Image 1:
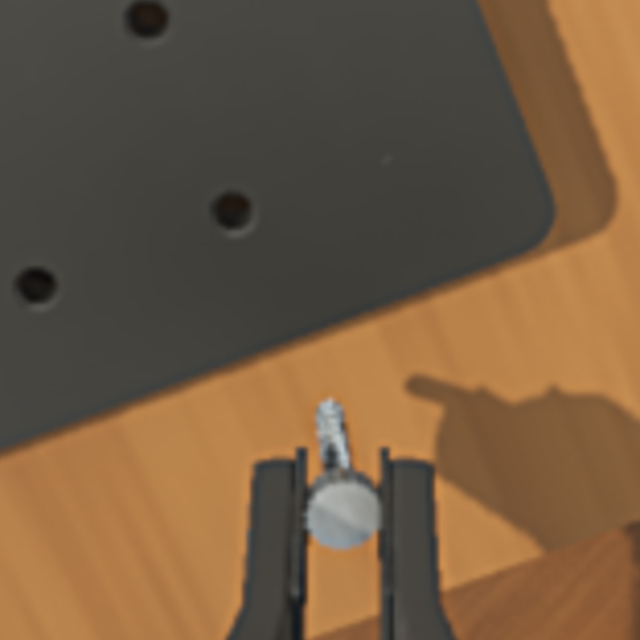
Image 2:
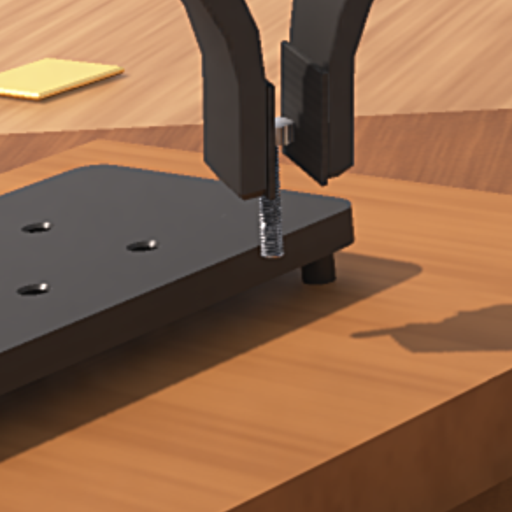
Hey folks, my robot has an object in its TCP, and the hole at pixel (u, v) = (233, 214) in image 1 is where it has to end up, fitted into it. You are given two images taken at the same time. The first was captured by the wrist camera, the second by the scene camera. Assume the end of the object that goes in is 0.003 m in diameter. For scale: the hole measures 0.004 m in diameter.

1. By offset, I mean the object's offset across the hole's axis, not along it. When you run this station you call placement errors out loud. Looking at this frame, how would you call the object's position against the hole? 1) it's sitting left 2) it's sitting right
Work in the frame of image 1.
2
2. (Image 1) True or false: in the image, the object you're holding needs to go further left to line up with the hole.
True
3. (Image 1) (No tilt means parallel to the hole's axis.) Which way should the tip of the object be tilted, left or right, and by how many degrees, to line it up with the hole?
Right, 4 degrees
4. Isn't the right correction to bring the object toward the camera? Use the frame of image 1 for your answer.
Yes
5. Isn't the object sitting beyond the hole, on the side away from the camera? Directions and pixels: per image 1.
Yes
